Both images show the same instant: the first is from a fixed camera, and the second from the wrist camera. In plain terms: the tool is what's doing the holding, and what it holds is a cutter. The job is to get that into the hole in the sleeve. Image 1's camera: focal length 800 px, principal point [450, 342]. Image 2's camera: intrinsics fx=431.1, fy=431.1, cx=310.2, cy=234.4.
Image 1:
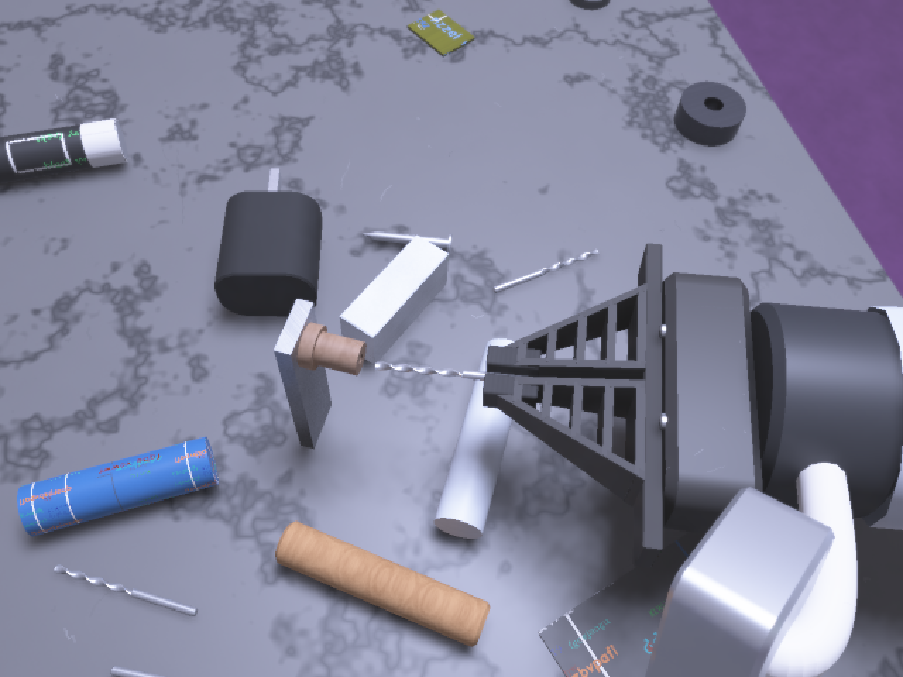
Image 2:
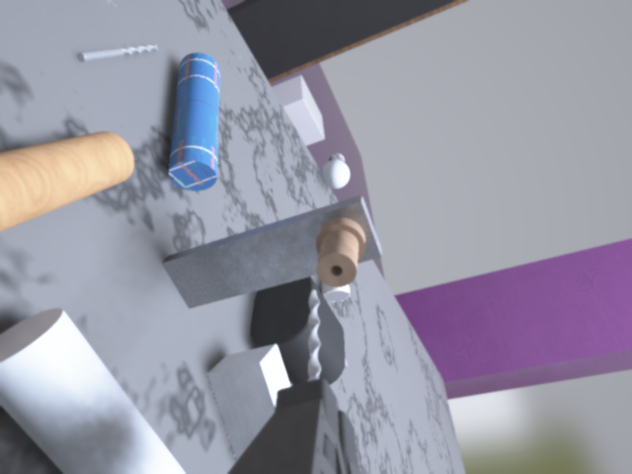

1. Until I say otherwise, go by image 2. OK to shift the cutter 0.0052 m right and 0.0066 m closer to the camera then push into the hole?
No. Tilt the cutter's rear end 7.8 degrees left and 4.1 degrees closer to the camera, pivoting on its leading end. Then make that move, and slide it straight in.
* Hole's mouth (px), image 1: [361, 359]
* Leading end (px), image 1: [376, 365]
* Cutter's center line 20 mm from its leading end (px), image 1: [432, 371]
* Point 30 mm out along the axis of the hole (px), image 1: [445, 381]
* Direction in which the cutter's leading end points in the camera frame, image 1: [-0.99, -0.10, 0.10]
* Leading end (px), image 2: [314, 293]
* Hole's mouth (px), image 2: [336, 270]
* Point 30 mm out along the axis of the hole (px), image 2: [326, 339]
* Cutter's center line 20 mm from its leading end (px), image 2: [314, 345]
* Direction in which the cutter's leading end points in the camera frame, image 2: [0.01, -0.54, 0.84]
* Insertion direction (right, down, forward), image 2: [0.13, -0.45, 0.88]
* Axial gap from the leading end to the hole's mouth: 0.0040 m
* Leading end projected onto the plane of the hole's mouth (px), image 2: [315, 285]
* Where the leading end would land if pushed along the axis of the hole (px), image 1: [365, 362]
